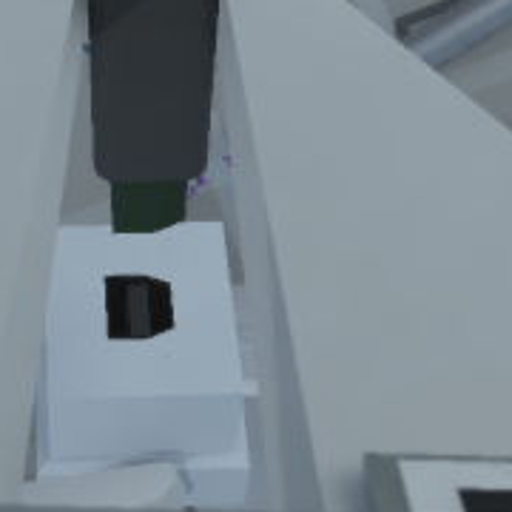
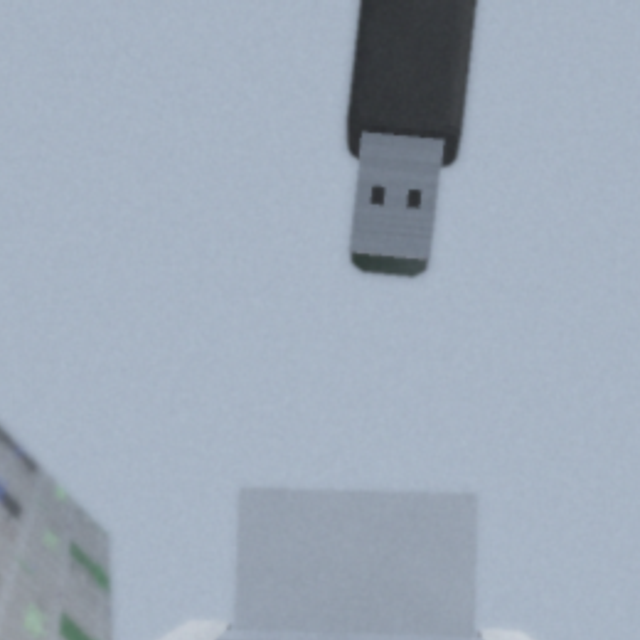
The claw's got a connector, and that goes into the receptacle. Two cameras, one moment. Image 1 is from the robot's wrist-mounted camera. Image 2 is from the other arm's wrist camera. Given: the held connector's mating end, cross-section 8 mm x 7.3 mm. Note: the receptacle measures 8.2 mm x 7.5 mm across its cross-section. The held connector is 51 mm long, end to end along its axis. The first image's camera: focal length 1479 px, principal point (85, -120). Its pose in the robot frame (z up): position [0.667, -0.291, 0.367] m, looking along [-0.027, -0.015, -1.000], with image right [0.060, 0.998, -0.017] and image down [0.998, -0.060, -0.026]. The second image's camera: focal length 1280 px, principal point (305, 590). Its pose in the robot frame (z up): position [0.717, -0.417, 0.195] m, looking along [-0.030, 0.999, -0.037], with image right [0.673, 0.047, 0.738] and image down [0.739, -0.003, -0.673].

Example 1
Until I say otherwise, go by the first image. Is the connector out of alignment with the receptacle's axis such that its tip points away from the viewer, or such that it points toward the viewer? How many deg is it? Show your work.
If it were straight, the connector would be seen about 35° from end-on
It's seen about 31° from end-on
Its back end leans 35 - 31 = 4° toward the viewer, so its tip points away from the viewer
=> 4° away
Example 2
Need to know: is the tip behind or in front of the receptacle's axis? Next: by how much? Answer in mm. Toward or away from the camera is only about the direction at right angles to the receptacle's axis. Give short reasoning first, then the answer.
The first image: tip at (146, 198), receptacle at (139, 306)
The second image: tip at (388, 266), receptacle at (357, 503)
Let g be the gap along the axis, d the offset away from the first image's camera, and s the offset to the right in the first image
s ≈ 0.3 mm
In the first image it looks 10.4 mm out along the axis: 0.52 g + 0.85 d = 10.4
In the second image it looks 23.6 mm out along the axis: 0.99 g - 0.01 d - 0.12 s = 23.6
Solving: g = 23.9 mm, d = -2.4 mm
=> 2.4 mm in front
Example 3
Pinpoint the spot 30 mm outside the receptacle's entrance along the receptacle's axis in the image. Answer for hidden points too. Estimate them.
(145, 140)
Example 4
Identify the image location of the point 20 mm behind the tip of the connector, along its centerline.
(148, 82)
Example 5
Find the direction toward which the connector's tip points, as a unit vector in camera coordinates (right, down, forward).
[0.02, 0.68, 0.73]
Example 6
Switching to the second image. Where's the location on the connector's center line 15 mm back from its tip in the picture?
(405, 117)
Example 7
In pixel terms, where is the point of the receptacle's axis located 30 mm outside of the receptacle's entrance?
(366, 203)
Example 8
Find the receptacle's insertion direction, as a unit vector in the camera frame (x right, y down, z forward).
[-0.03, 1.00, -0.05]
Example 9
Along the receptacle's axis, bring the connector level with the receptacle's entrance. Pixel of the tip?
(382, 504)
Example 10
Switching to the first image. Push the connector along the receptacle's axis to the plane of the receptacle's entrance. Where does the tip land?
(141, 325)
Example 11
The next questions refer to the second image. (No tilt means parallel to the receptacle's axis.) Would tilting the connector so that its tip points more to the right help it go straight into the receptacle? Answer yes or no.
yes
